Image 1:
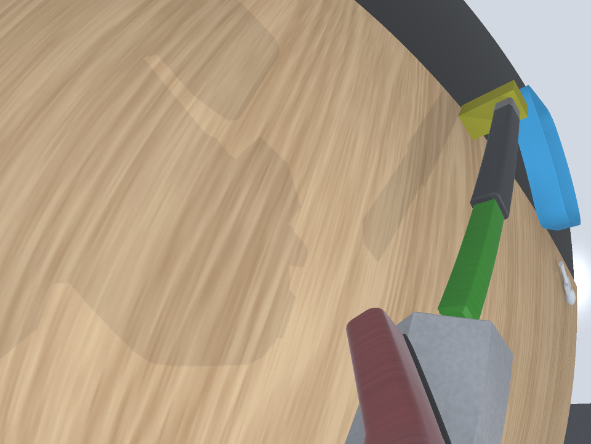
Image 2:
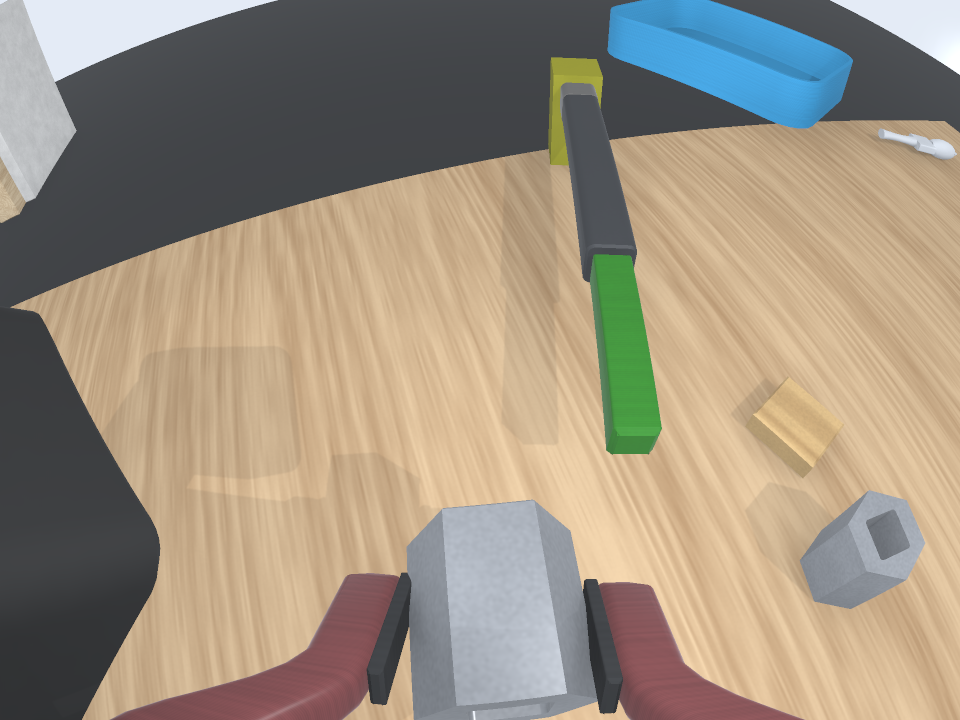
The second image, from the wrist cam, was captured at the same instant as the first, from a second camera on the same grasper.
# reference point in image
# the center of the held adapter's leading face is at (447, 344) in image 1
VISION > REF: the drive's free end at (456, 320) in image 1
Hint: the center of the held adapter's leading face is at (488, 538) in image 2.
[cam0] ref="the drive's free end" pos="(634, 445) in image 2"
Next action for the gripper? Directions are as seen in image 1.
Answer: Swing the held adapter's rear end 11° left and 3° toward the camera, pivoting on its leading end. Move the held adapter 32 mm away from the camera. Then guide it straight on.
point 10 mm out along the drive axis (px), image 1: (444, 350)
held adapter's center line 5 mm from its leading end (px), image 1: (441, 373)
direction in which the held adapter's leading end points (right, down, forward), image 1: [0.38, -0.71, 0.60]
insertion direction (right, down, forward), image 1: [0.55, -0.63, 0.55]
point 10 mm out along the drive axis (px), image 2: (638, 493)
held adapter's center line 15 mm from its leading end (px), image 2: (501, 642)
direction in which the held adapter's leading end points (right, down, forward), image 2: [-0.09, -0.70, 0.71]
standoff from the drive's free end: 26 mm
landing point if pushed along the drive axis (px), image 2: (496, 385)
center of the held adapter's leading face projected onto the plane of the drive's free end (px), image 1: (482, 239)
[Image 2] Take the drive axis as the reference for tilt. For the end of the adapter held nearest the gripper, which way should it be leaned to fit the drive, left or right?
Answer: left
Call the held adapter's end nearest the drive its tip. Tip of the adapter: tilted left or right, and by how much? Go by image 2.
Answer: Left by 10°
